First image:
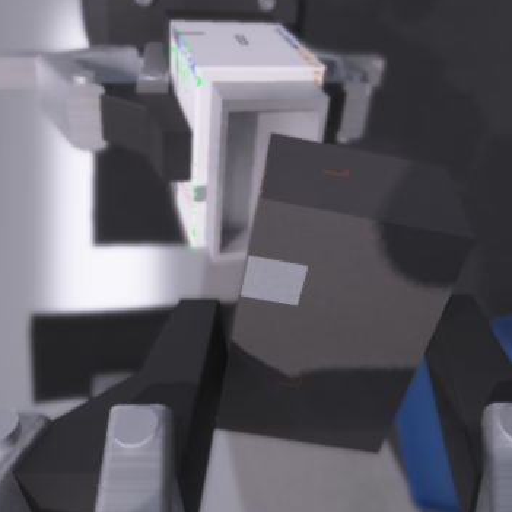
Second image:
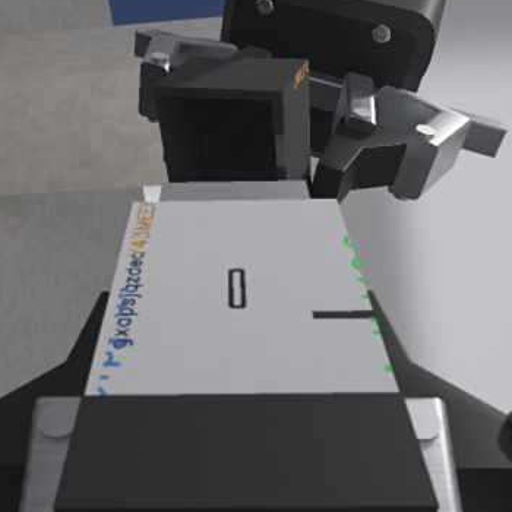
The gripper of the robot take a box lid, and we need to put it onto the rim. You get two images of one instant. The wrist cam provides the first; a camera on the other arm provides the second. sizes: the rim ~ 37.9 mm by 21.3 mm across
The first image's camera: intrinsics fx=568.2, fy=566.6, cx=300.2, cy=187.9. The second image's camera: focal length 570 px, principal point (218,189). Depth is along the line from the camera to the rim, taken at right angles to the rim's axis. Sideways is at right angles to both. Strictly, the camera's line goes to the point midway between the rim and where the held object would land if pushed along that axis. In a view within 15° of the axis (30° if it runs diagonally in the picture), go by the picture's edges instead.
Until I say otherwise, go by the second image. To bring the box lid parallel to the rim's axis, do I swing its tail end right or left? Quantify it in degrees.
21 deg left
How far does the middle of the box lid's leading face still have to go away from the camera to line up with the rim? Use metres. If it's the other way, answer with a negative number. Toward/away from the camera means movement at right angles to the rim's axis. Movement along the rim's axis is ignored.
+0.0013
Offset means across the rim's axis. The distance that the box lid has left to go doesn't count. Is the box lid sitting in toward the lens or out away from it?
in
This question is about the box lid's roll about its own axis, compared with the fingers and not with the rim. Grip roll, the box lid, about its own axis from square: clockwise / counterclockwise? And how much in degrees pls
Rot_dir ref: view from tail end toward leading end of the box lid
14 deg clockwise
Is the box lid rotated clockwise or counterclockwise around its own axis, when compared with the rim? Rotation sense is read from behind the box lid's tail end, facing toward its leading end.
Clockwise
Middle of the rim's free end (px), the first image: (268,184)
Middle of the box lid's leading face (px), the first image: (326,262)
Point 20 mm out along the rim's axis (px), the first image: (301,242)
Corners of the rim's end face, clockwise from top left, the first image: (222,99), (329,97), (304,251), (212,263)
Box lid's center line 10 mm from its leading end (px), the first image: (327,302)
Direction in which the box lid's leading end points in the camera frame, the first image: [0.02, -0.50, 0.86]
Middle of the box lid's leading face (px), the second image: (225,188)
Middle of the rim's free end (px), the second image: (234,280)
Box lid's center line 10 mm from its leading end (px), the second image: (241,166)
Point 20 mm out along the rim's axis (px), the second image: (232,213)
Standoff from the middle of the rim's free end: 0.0276 m
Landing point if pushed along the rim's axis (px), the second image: (225,274)
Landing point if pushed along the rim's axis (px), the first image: (275,178)
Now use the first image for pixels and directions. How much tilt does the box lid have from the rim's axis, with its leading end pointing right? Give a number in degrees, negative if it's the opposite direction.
+18
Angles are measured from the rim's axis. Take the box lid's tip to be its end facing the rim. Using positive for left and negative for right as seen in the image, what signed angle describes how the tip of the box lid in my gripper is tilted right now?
-18°
